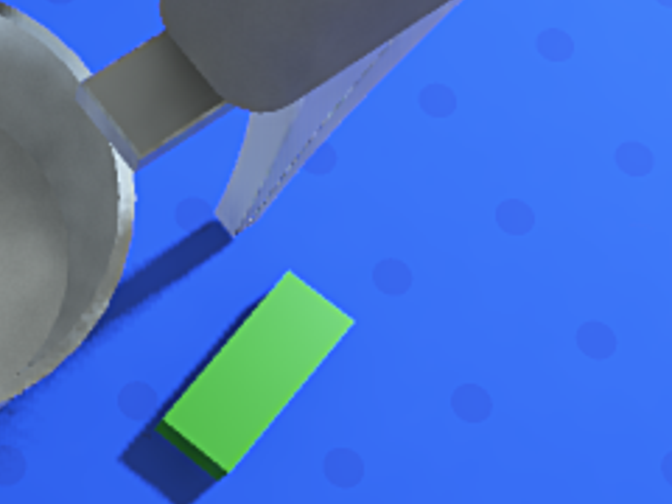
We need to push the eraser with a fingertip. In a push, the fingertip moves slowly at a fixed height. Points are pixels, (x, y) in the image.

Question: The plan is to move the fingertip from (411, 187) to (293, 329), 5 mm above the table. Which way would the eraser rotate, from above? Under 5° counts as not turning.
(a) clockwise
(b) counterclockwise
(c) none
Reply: c

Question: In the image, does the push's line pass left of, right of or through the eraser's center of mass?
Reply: Through it

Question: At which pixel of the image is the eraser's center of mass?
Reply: (253, 375)

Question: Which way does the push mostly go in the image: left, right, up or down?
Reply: down
